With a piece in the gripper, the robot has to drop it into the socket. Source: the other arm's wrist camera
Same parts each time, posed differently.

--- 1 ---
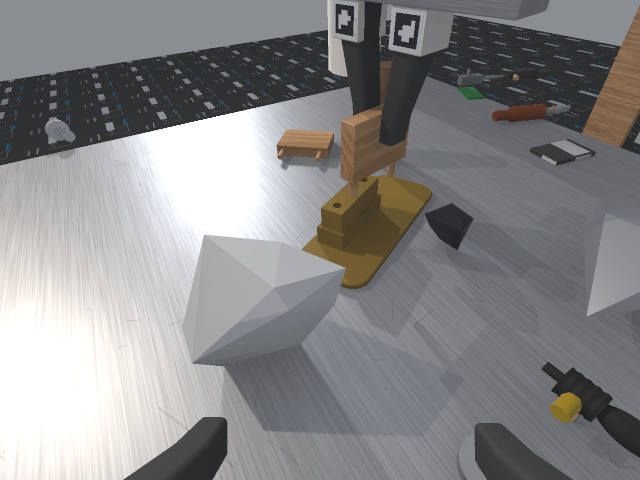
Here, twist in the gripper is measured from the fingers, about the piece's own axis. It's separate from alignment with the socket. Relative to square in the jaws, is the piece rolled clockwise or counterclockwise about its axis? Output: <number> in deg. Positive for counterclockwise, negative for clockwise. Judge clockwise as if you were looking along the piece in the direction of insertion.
0
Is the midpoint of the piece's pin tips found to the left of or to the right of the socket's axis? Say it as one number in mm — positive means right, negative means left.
12.5
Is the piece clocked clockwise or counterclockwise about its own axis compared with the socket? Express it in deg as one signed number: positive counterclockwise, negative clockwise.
-15
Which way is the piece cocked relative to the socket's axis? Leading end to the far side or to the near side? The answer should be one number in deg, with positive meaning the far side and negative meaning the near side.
0
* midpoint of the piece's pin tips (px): (372, 185)
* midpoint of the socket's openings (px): (351, 191)

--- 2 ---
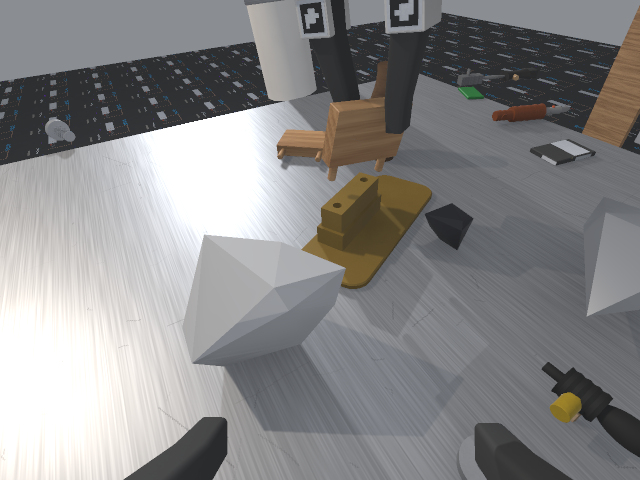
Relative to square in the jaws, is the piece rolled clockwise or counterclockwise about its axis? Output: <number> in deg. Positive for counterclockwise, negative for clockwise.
-31
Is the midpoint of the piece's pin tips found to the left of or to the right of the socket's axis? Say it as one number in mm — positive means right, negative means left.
2.1
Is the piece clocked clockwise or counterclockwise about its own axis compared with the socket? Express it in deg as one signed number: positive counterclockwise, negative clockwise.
-31
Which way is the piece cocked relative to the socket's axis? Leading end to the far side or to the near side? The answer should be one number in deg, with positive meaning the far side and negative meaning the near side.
6
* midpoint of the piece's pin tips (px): (355, 174)
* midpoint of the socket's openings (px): (351, 191)

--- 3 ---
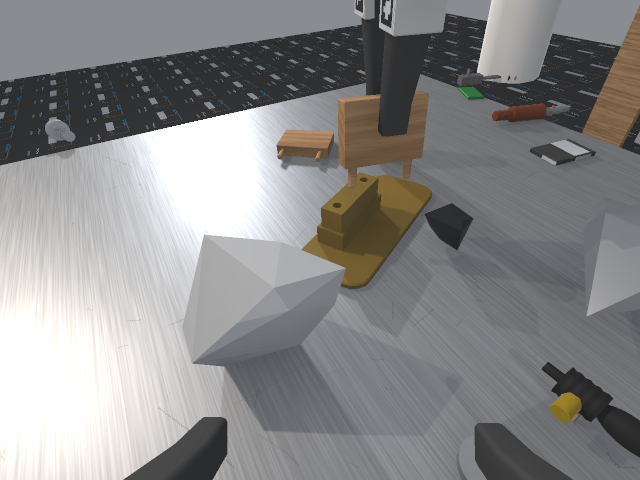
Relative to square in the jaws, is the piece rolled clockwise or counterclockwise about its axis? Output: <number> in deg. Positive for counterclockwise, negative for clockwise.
6
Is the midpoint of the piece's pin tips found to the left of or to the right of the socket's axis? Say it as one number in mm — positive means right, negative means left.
15.9
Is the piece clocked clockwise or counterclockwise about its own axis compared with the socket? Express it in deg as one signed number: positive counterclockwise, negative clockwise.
-39
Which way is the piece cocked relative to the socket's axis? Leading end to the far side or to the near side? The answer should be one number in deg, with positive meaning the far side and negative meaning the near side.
-9
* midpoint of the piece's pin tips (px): (379, 182)
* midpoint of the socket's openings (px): (351, 191)

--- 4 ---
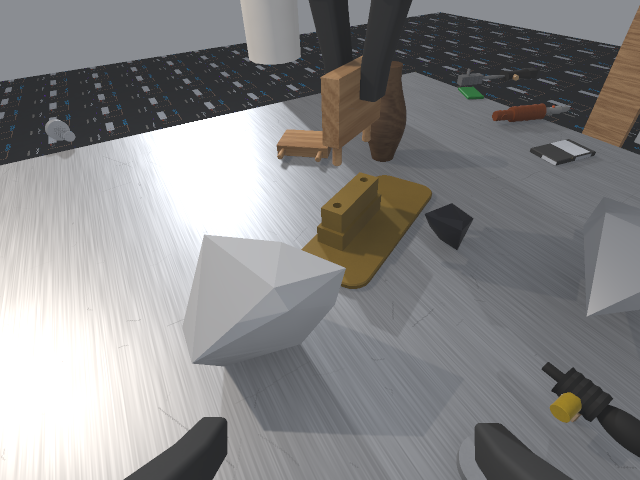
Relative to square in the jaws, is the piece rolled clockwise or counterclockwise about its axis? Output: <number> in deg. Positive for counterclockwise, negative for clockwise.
0
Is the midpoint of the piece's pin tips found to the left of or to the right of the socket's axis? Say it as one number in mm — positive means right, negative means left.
0.0
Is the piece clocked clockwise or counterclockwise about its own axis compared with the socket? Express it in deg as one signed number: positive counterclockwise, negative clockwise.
0
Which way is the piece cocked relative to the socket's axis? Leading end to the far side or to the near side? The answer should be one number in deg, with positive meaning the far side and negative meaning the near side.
0
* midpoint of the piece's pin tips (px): (352, 152)
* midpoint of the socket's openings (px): (351, 191)
